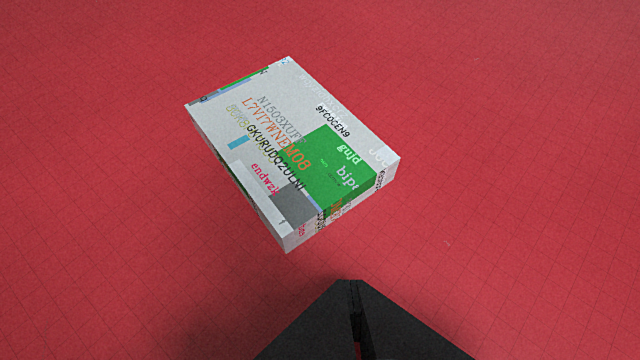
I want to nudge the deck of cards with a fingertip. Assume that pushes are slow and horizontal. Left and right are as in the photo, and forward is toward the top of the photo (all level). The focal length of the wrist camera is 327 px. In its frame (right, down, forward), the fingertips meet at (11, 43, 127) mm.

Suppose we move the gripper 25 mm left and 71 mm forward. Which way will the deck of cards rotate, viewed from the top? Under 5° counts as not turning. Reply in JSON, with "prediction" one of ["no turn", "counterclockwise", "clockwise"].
{"prediction": "no turn"}

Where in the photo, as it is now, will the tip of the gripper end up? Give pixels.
(292, 147)

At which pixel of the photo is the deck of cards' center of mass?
(287, 141)

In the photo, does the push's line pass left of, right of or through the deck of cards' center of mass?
Through it

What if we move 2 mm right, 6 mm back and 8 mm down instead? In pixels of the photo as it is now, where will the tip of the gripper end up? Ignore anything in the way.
(354, 312)

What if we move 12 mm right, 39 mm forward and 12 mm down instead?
(368, 215)
